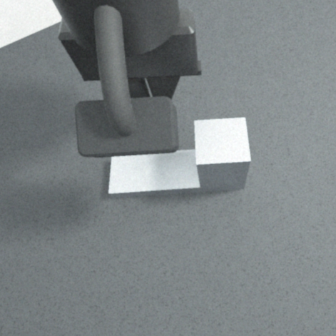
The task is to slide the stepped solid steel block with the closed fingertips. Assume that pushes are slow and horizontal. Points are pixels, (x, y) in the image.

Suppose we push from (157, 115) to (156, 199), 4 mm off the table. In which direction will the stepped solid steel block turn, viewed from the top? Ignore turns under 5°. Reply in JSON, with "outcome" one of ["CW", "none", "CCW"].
{"outcome": "CCW"}

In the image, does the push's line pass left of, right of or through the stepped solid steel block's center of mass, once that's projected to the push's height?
Left of it

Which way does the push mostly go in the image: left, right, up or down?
down
